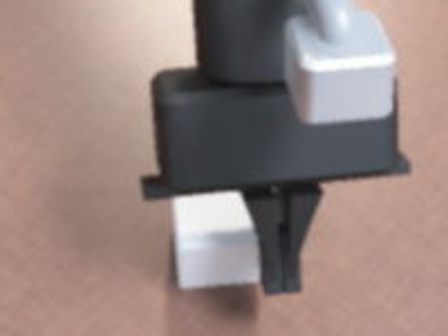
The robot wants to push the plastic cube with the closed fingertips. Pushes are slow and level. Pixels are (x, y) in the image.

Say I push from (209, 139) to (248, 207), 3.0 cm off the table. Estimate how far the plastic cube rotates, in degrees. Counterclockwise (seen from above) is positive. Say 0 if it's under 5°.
-26
